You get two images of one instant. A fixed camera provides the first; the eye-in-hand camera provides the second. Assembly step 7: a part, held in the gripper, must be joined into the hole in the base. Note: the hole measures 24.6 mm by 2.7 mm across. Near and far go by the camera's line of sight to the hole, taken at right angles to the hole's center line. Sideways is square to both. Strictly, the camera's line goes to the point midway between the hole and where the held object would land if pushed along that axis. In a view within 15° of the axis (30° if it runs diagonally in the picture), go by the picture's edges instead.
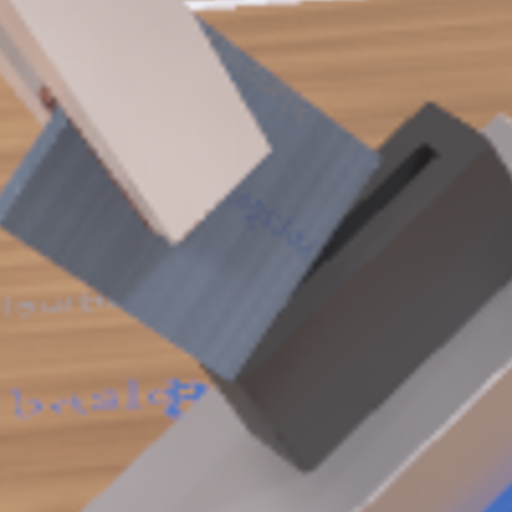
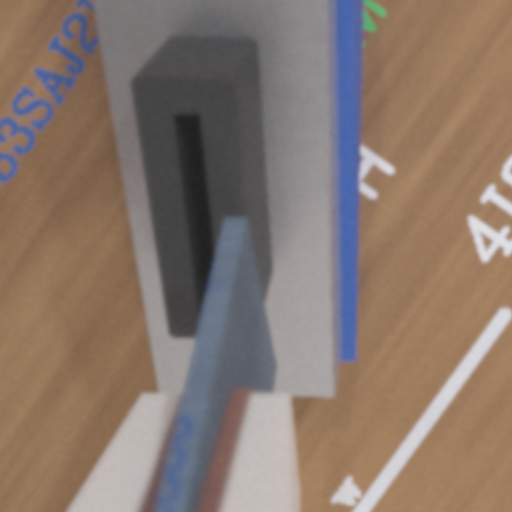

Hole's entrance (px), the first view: (335, 239)
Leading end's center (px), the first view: (301, 266)
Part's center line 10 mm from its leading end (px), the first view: (231, 217)
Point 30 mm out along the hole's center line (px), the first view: (185, 17)
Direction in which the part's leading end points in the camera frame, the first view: [0.54, 0.33, 0.77]
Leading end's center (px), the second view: (253, 297)
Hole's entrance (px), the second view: (198, 220)
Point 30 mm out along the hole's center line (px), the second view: (110, 412)
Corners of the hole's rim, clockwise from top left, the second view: (172, 113), (199, 114), (221, 313), (198, 312)
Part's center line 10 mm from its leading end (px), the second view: (239, 376)
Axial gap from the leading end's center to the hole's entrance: 6 mm
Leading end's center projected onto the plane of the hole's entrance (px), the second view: (263, 265)
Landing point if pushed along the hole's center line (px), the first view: (331, 311)
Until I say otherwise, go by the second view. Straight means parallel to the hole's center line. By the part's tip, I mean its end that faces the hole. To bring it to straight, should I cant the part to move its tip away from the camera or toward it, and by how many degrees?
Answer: Tip away from the camera, 14°
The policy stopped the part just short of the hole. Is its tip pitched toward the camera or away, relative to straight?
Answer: Its tip is pitched toward the camera.
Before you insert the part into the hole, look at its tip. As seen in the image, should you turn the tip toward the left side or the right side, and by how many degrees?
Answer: The right side, 6 degrees
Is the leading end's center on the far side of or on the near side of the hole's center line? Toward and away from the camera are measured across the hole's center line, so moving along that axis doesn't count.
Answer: Far side
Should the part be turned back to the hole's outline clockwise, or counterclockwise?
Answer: clockwise
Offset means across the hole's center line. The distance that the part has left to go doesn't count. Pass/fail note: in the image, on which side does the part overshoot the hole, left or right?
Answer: Right
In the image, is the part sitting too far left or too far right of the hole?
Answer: Right
